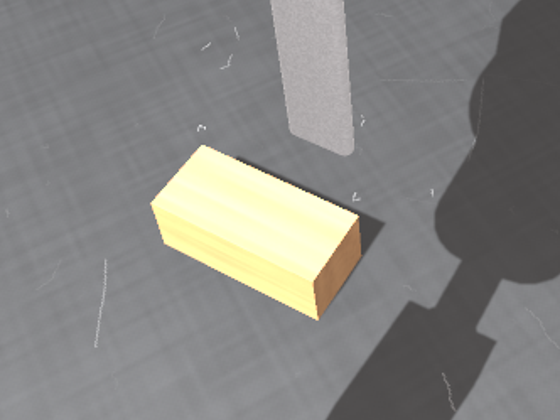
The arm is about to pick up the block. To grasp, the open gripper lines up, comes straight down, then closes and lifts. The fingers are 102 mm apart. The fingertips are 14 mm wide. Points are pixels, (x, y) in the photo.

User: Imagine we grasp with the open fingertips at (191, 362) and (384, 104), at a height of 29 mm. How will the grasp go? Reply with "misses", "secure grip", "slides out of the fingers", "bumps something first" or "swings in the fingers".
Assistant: misses
